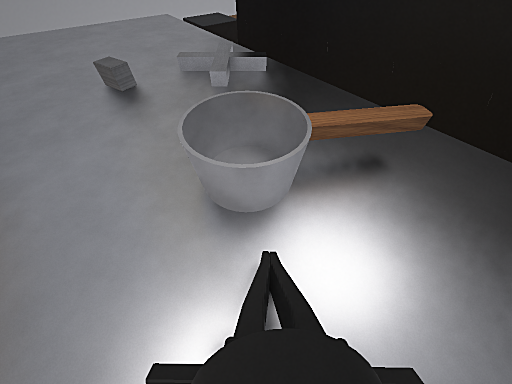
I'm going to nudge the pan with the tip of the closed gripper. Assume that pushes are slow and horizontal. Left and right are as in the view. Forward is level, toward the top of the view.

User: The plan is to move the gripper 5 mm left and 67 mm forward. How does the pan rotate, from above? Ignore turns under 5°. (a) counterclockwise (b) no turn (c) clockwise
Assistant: b

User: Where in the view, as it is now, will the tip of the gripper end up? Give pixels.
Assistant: (260, 194)

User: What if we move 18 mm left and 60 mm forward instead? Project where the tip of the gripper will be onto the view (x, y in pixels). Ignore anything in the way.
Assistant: (247, 200)

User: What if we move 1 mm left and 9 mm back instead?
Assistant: (268, 277)

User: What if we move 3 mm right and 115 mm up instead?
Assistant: (302, 135)
